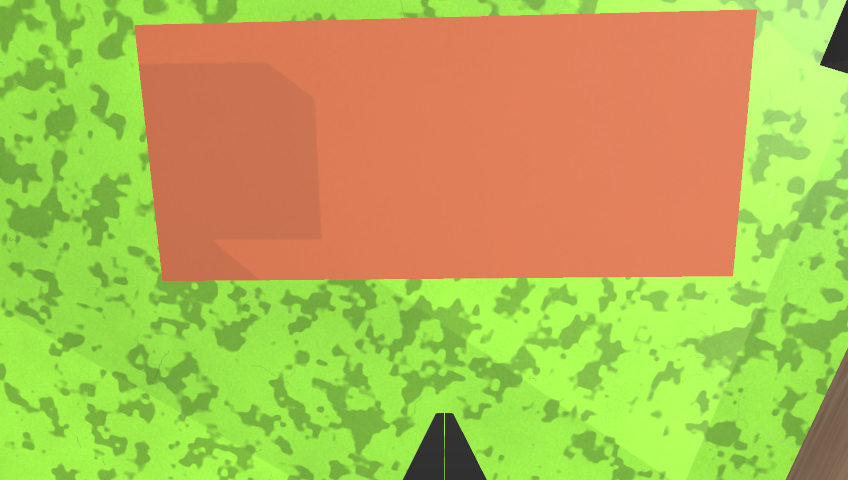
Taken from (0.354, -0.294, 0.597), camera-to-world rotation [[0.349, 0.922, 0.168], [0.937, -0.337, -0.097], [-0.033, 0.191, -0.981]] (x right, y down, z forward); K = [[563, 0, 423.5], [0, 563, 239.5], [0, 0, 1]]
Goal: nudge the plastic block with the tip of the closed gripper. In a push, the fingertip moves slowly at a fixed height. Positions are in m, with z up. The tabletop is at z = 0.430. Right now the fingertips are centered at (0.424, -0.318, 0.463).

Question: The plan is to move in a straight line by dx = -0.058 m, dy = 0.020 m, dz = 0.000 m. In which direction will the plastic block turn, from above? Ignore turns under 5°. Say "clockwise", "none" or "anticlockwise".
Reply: none
